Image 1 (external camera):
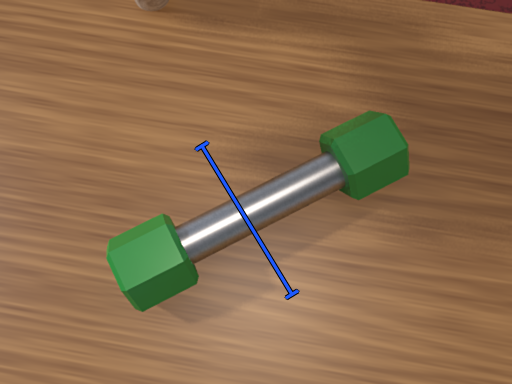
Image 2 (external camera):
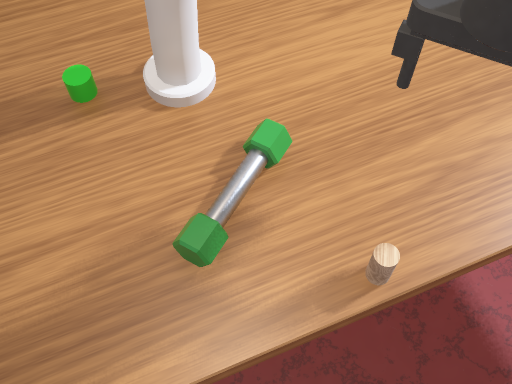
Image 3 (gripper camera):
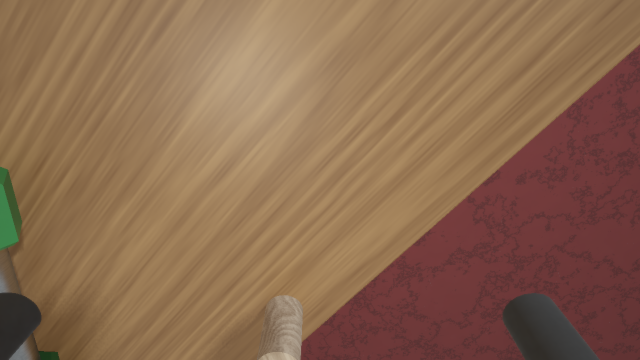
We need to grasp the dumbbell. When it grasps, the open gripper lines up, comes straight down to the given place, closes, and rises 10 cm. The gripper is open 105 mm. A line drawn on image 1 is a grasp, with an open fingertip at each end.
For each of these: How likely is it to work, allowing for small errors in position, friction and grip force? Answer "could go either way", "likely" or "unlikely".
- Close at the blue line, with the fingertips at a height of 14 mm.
likely
